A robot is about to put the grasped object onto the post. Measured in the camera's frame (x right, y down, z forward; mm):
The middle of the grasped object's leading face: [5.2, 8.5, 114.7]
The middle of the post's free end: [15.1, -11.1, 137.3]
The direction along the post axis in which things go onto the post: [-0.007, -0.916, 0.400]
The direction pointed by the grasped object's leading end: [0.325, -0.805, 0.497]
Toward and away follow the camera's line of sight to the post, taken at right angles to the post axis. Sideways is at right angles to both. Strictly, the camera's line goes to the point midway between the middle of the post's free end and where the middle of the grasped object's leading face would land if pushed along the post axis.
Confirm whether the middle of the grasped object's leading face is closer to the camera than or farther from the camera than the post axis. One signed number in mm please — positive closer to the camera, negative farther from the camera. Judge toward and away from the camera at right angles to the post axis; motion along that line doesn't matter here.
14

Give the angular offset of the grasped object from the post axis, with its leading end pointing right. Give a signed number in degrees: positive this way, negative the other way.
19

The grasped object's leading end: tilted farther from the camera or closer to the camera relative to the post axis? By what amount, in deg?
10 deg farther

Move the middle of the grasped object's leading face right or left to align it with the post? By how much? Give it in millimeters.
9 mm right
